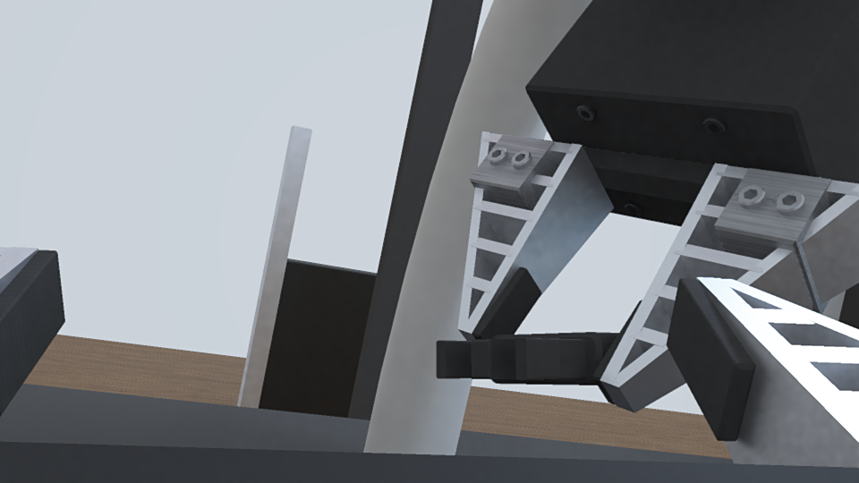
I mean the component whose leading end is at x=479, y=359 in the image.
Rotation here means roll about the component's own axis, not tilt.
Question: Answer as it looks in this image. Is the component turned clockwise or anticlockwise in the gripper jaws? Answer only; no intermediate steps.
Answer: Anticlockwise

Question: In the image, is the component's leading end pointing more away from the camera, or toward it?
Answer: Toward

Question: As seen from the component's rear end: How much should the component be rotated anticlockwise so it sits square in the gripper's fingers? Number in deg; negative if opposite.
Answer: 16
